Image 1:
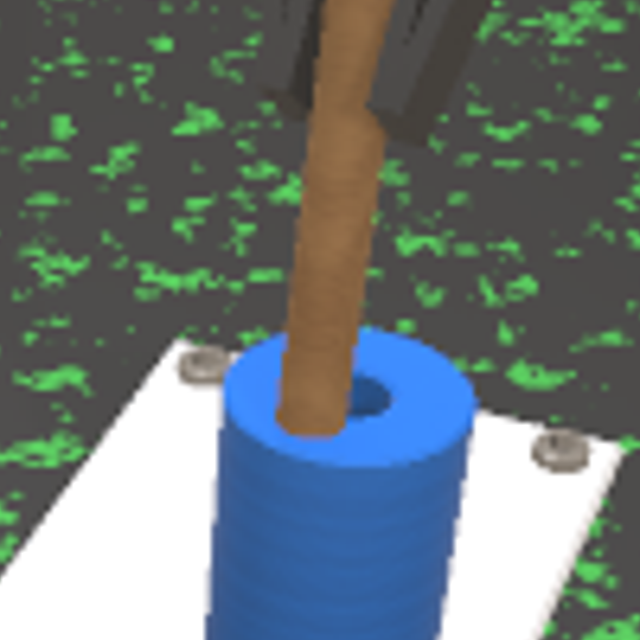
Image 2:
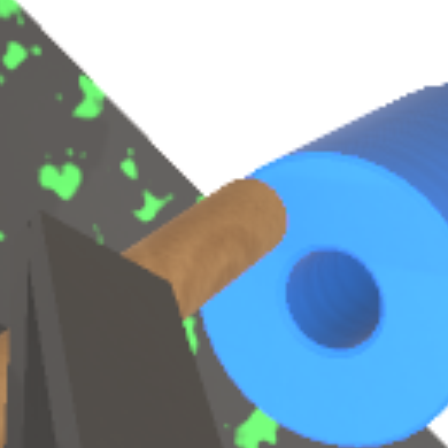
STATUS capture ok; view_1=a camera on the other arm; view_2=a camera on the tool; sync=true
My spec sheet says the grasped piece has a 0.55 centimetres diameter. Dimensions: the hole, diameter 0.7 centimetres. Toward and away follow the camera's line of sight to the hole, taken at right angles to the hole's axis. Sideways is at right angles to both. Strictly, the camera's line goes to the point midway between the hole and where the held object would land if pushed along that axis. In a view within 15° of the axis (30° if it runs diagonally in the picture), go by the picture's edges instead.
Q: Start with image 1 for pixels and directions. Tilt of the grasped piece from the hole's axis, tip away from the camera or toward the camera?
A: Toward

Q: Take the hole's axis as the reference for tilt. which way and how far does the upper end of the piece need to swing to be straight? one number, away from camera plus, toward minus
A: -3.2°

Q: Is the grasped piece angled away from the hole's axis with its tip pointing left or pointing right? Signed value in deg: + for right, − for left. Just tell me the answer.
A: -1.5

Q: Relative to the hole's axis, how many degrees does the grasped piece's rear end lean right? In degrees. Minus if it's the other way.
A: 1.5

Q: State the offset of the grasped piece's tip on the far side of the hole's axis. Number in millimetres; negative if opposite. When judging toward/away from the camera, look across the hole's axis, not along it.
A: -7

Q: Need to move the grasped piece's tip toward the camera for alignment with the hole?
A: No
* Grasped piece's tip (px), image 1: (310,421)
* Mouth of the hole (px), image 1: (349,390)
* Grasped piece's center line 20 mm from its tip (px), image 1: (342,172)
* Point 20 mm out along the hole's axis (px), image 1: (376,154)
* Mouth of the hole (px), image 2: (330,301)
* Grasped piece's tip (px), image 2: (250,216)
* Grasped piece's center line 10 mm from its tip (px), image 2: (190,259)
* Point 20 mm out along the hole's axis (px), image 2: (201,391)
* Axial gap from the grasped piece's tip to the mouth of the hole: 1 mm
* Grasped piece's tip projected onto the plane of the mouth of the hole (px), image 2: (258,211)
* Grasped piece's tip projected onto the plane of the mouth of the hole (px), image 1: (308,436)

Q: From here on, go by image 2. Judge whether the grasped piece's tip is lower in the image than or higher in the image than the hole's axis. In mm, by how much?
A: Higher, 8 mm

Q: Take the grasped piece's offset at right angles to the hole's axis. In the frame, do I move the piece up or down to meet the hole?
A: down
